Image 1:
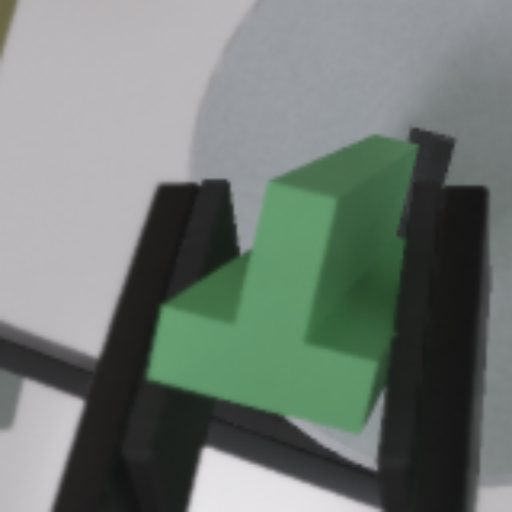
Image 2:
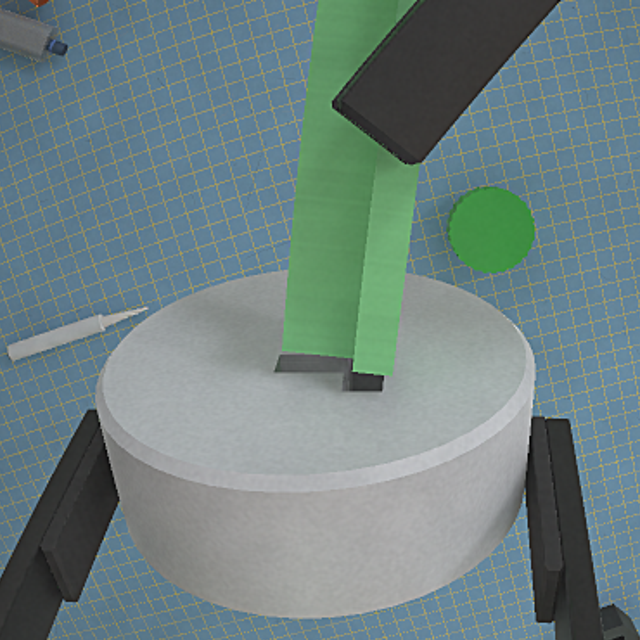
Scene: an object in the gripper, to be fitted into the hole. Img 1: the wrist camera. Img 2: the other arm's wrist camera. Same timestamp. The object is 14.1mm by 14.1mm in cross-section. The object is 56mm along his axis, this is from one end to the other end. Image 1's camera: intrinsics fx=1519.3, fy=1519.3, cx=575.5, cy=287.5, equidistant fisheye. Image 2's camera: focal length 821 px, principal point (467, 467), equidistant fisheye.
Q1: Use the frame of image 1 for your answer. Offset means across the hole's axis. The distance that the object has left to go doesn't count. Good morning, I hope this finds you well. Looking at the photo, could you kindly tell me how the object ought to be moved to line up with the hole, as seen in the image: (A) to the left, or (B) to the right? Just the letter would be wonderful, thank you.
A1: B
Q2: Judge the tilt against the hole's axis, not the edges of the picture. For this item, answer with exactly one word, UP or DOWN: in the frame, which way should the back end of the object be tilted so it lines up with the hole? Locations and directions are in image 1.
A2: UP
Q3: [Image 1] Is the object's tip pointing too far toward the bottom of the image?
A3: No
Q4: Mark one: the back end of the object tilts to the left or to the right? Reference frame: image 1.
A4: right
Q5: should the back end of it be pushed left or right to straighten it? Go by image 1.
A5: left
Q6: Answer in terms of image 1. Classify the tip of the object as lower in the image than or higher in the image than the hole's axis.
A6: lower
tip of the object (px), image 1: (379, 209)
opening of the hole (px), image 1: (414, 202)
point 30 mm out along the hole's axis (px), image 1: (327, 179)
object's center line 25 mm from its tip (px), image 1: (344, 239)
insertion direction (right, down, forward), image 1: [0.13, 0.01, 0.99]
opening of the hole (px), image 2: (330, 363)
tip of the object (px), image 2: (339, 351)
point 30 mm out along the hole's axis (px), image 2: (321, 138)
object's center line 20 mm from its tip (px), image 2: (356, 194)
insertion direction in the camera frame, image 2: [-0.04, 0.81, 0.59]
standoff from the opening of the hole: 3.1 mm
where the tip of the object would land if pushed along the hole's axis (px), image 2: (340, 372)
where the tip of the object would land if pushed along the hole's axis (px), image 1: (387, 210)
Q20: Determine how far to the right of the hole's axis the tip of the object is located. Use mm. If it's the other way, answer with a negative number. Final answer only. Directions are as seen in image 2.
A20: 1.2
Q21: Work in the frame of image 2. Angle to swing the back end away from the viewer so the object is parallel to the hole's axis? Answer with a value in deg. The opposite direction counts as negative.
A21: -9
